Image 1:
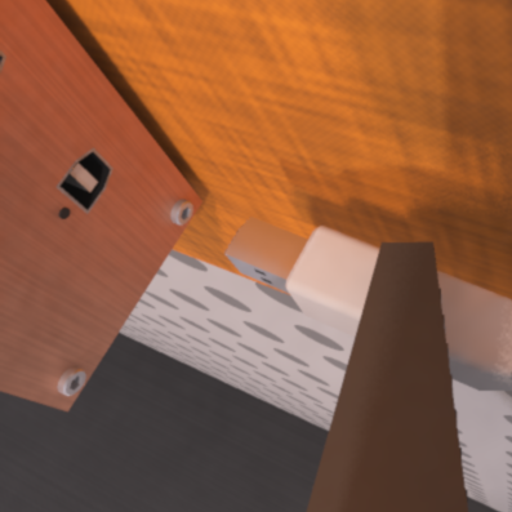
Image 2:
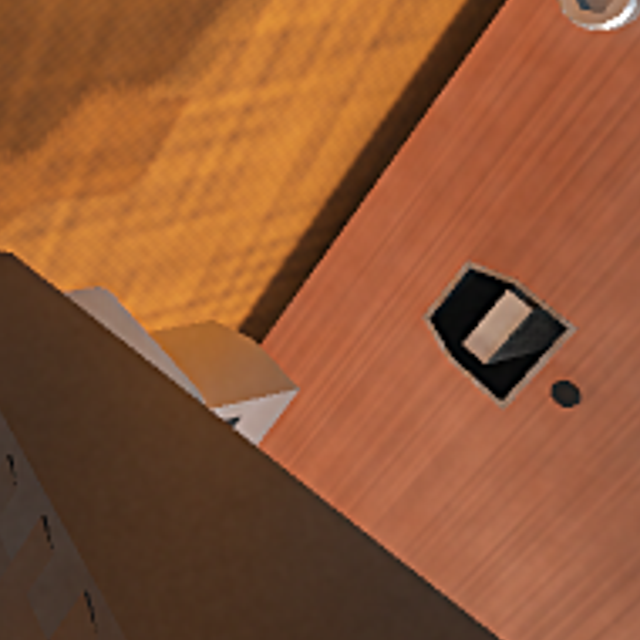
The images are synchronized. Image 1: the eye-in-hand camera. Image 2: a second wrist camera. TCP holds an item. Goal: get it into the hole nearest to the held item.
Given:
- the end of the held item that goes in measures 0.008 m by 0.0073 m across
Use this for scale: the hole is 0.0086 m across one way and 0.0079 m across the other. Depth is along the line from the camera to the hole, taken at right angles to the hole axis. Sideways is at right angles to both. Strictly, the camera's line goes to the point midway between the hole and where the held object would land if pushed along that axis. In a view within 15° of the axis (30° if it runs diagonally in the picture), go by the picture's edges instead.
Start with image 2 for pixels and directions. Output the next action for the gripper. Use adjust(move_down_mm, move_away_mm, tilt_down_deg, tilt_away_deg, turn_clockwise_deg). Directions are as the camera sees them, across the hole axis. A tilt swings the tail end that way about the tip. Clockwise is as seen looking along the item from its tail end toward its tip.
adjust(0.1, 0.0, 0, 0, 0)
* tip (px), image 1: (243, 243)
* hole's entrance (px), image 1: (88, 179)
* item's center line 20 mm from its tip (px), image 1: (357, 290)
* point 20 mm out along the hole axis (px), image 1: (187, 220)
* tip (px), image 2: (234, 385)
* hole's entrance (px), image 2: (490, 328)
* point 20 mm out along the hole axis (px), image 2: (332, 364)
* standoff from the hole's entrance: 0.0306 m
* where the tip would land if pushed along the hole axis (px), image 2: (489, 327)
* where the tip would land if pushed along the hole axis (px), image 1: (88, 179)
